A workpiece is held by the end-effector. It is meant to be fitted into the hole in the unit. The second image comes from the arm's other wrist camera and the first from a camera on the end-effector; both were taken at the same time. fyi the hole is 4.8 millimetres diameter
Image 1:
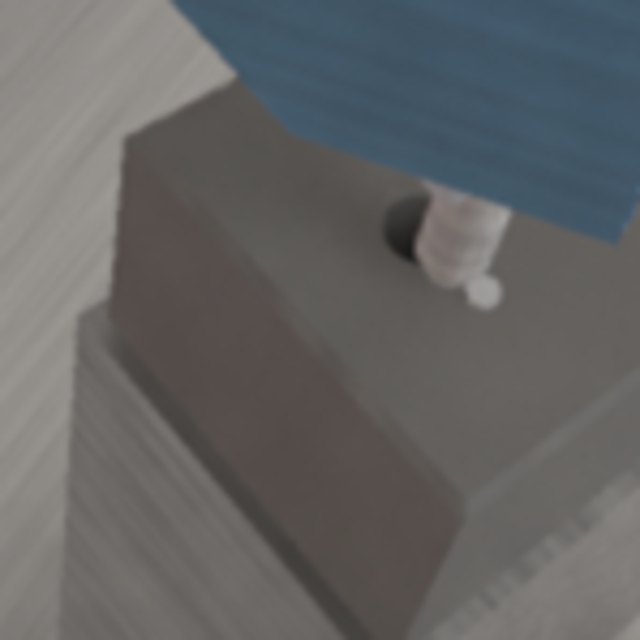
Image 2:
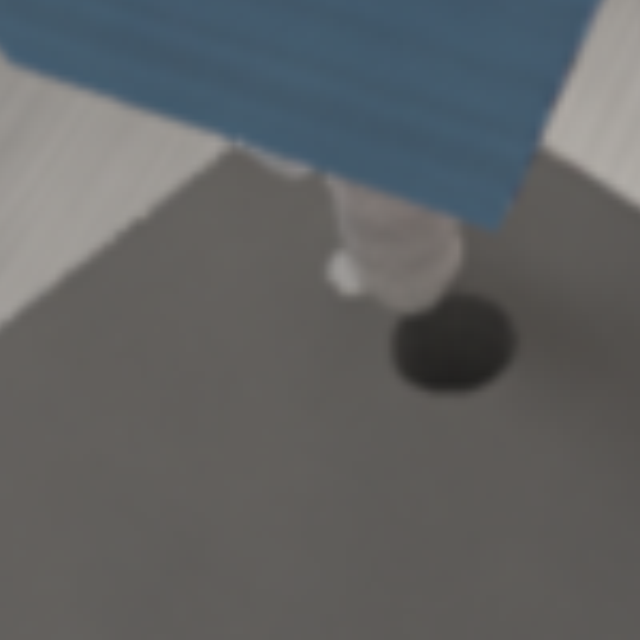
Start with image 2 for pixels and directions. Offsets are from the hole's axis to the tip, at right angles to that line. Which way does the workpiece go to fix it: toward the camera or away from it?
Toward the camera, 3 mm.
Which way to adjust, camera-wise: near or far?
Near.
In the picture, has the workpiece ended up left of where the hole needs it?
Yes
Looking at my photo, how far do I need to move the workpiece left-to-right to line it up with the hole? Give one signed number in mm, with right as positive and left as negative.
+1 mm
